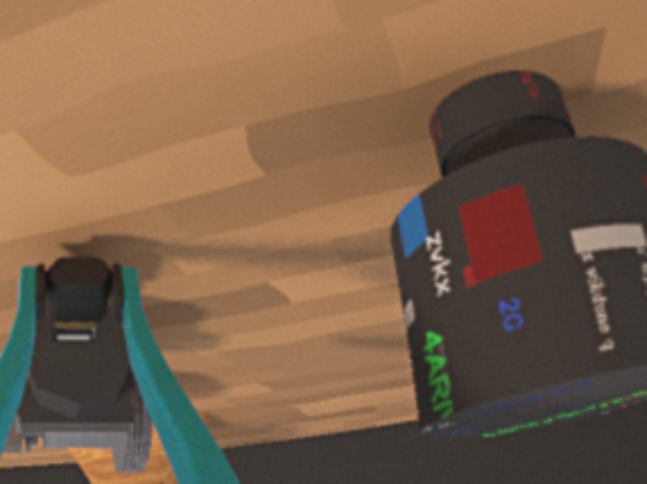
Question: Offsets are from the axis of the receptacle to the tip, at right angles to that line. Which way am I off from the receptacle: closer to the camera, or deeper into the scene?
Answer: Deeper into the scene.
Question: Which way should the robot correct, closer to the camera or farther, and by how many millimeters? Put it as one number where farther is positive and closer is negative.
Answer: -2.1 mm
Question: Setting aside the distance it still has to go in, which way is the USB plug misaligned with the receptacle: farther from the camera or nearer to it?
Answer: Farther
